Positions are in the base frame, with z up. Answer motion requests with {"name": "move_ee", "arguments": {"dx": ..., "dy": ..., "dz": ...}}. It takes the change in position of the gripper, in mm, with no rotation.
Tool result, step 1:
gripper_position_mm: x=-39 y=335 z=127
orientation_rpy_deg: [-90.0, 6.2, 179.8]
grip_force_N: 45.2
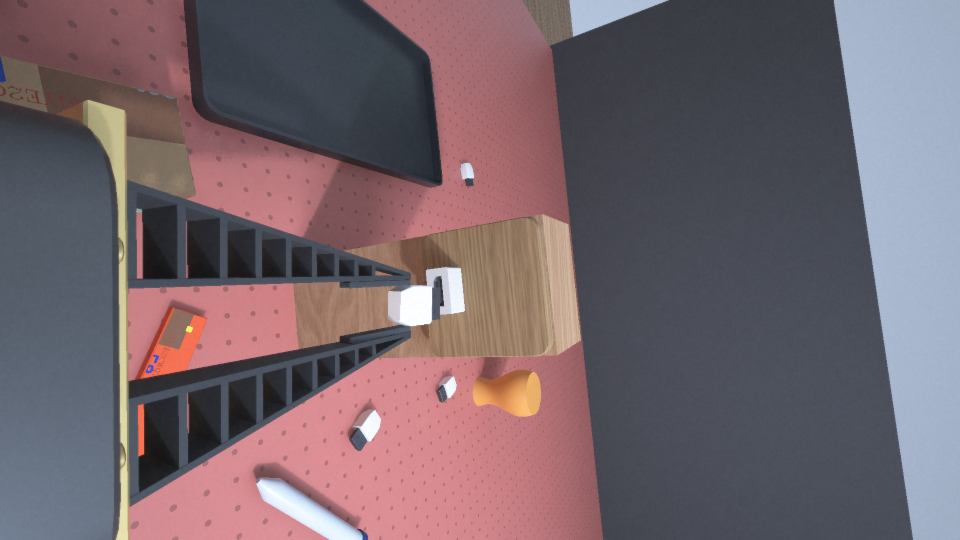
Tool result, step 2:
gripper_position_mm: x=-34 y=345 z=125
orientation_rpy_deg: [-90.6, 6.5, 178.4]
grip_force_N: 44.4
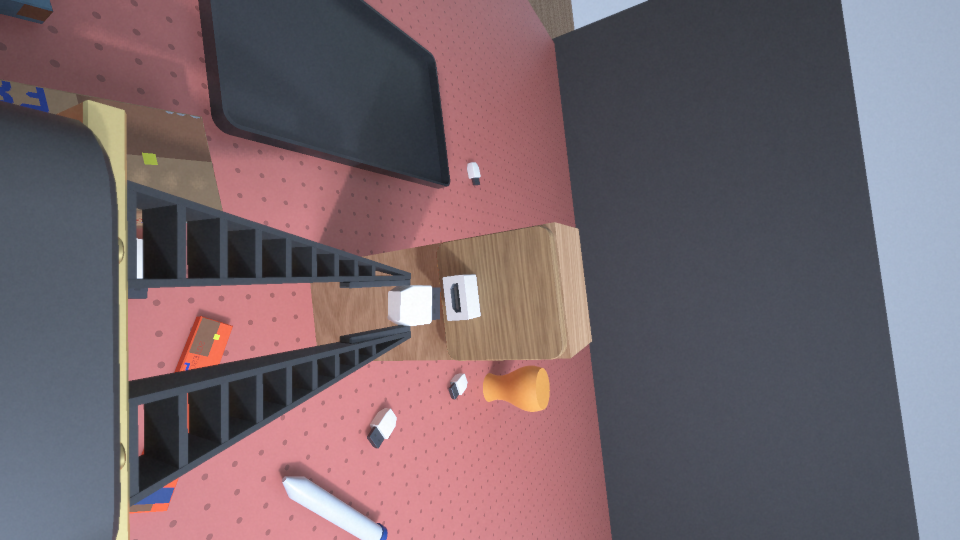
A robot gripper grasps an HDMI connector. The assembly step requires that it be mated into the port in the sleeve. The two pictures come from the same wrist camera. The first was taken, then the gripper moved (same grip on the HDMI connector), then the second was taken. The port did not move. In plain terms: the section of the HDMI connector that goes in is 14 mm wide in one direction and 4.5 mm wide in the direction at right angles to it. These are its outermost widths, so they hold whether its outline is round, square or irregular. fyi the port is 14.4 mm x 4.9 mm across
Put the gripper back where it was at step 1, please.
{"name": "move_ee", "arguments": {"dx": -5, "dy": -10, "dz": 2}}
